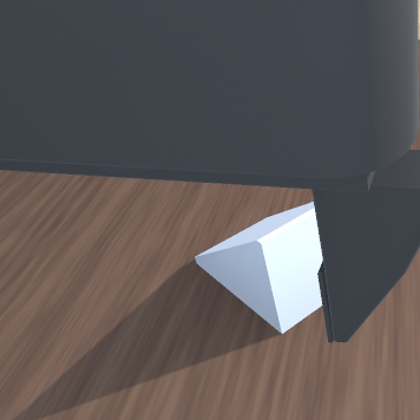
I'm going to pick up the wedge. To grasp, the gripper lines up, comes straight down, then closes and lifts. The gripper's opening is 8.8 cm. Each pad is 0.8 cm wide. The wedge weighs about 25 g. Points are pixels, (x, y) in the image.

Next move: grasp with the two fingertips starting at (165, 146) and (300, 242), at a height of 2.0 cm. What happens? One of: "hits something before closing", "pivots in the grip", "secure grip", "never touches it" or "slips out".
hits something before closing
